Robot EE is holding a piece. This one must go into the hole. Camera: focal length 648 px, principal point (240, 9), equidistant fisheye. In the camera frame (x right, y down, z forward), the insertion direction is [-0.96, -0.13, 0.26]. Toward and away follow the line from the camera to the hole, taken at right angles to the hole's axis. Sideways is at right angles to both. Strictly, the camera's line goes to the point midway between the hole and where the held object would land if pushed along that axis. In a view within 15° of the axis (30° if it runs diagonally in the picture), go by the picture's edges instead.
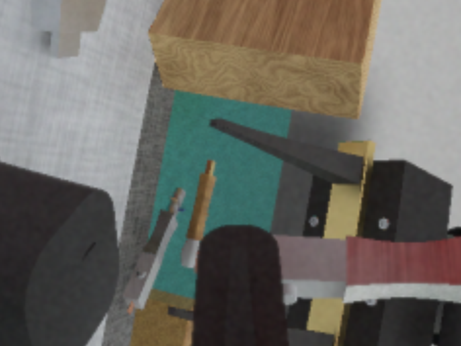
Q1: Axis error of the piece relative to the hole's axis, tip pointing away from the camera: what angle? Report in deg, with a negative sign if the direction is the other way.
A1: -7
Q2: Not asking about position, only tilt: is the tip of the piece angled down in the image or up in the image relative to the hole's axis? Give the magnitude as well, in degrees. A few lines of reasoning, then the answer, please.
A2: Tip at (195, 260)
50 mm back along its center line: (425, 270)
If it were straight, that would be at (425, 304)
The difference has a component of 35.4 px up in the image
At about 4.62 px/mm, that's 35.4 / 4.62 = 7.7 mm
Its back end leans asin(7.7 / 50) = 9° that way, so its tip points down in the image
Answer: down, 9°
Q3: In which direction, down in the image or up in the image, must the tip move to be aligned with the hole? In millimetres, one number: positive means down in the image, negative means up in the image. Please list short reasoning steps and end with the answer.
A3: Tip at (195, 260), hole at (88, 250)
Gap along the axis ≈ 22.9 mm
Pushed straight in, it lands at (102, 236)
Its miss has a component of 17.4 px up in the image
Scale that way ≈ 4.34 px/mm
Offset = 17.4 / 4.34 = 4.0 mm
Answer: 4.0
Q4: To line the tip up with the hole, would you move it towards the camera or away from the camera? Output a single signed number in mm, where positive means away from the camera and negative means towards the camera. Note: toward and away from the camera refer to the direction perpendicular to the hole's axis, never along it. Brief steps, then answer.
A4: Tip at (195, 260), hole at (88, 250)
Gap along the axis ≈ 22.9 mm
Pushed straight in, it lands at (102, 236)
Its miss has a component of 8.9 px away from the camera
Scale that way ≈ 1.79 px/mm
Offset = 8.9 / 1.79 = 5.0 mm
Answer: -5.0
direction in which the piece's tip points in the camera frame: [-1.00, -0.04, 0.09]
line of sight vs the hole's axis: 66°
